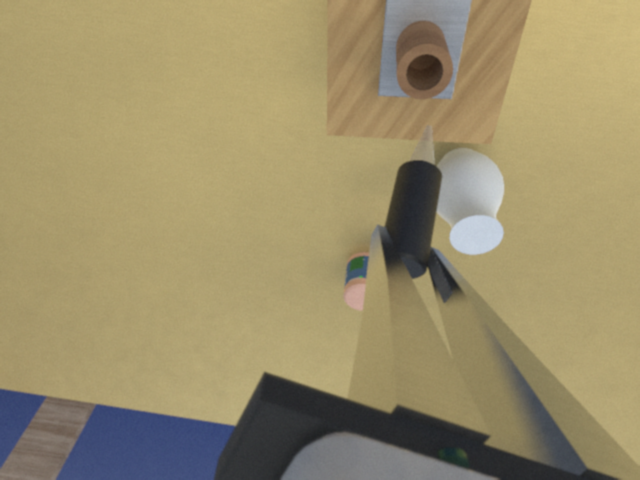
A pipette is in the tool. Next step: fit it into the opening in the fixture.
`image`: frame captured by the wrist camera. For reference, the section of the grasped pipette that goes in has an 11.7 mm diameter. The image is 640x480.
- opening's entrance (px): x=424, y=72
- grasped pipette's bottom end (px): x=429, y=127
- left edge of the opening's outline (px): x=406, y=77
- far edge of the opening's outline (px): x=427, y=90
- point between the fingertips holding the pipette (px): x=404, y=240
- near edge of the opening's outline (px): x=421, y=54
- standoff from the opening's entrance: 15.0 mm
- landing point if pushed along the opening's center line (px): x=426, y=111
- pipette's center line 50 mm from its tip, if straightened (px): x=439, y=196

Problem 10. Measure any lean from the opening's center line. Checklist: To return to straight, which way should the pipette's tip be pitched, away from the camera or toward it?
The tip should be pitched 14.3° away from the camera.

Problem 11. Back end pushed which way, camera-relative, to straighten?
Toward the camera.

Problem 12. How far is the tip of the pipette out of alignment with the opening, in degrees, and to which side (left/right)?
13.5 degrees, right

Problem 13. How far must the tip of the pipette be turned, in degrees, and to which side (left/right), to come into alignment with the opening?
13.5 degrees, left

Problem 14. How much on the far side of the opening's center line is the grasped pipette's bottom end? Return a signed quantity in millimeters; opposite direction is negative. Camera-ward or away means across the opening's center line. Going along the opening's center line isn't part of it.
17.3
